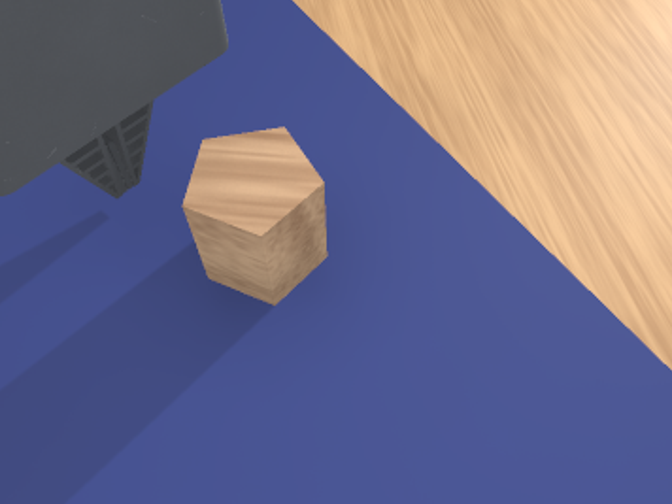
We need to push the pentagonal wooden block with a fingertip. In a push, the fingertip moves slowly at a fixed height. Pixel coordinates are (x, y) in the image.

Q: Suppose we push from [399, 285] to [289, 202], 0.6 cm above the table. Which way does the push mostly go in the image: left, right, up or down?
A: left

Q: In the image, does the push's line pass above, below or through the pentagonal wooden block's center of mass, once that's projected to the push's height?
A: Above it

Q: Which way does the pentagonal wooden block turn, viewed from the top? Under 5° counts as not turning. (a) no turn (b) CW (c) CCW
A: c
